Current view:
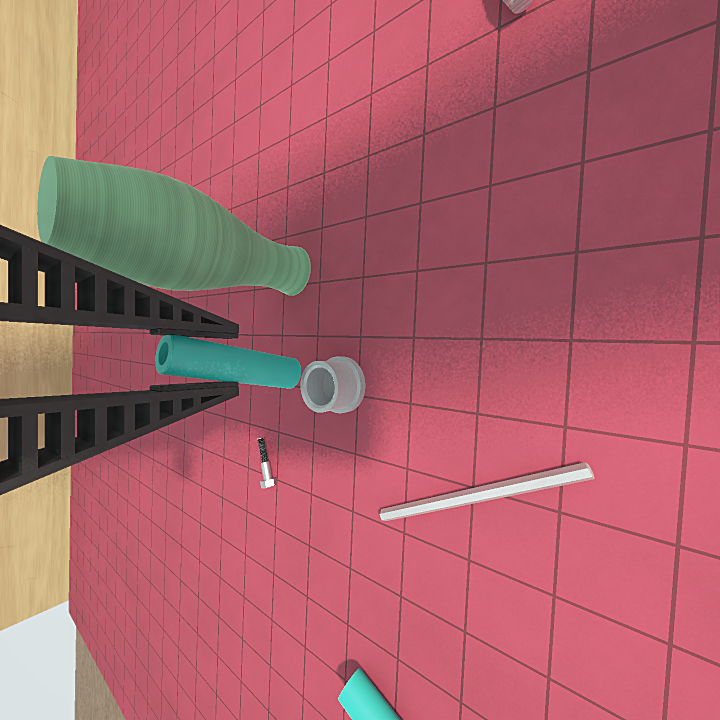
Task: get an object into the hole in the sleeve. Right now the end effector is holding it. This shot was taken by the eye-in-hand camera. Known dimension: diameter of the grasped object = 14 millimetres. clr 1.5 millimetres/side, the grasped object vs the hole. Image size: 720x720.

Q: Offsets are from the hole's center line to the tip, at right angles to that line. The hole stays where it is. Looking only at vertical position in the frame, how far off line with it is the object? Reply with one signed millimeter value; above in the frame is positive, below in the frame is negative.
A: +6.8 mm

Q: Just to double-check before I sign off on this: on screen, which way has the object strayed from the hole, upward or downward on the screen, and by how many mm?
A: Upward, 6.8 mm

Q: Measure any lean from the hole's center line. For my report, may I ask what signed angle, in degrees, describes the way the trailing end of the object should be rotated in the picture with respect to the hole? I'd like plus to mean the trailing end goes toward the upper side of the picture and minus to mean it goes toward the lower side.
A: -9°

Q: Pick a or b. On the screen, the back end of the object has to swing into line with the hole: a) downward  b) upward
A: a

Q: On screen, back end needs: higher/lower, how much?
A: Lower, 9°

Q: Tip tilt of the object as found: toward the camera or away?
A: As found, the tip is tilted 2° toward the camera.

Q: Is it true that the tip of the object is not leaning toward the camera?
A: No

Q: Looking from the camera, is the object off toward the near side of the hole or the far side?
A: Far side

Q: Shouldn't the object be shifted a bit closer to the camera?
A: Yes
